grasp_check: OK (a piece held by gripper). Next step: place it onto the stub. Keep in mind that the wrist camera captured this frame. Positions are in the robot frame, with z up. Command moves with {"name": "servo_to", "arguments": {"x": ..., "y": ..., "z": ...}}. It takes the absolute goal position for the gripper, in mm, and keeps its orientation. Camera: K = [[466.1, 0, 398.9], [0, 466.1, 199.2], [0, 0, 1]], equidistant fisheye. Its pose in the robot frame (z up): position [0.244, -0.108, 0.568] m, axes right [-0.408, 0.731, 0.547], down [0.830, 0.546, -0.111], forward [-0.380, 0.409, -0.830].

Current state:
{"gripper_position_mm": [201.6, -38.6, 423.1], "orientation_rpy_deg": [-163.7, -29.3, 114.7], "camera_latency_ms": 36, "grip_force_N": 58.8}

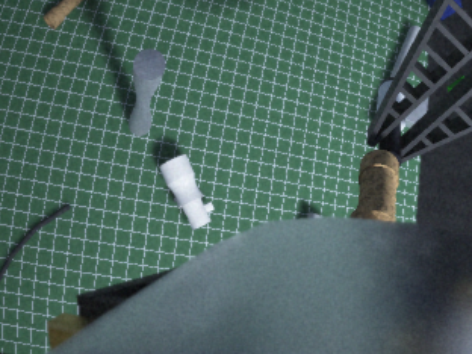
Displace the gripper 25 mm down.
{"name": "servo_to", "arguments": {"x": 201.6, "y": -38.6, "z": 398.1}}
